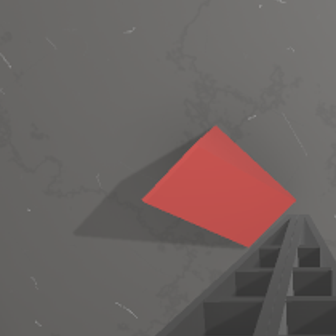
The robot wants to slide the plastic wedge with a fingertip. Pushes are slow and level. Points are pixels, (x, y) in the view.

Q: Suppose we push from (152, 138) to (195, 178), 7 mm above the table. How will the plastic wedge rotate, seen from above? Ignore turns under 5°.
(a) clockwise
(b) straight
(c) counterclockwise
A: c
